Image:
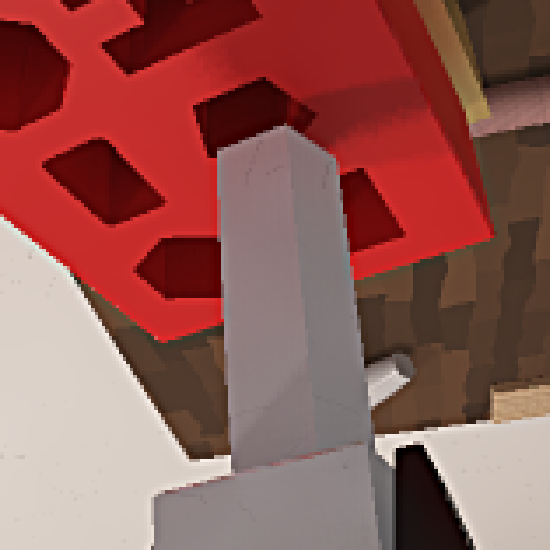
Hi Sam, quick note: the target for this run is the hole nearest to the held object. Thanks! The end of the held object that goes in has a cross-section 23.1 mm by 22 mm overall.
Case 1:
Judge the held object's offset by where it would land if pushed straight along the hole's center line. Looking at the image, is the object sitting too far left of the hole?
No
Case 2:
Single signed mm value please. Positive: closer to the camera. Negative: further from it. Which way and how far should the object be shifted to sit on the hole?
6.0
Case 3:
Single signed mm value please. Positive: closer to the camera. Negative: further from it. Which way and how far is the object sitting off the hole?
-6.0
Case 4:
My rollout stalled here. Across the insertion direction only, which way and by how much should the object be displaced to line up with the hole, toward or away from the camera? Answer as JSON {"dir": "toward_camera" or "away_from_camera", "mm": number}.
{"dir": "toward_camera", "mm": 6.0}
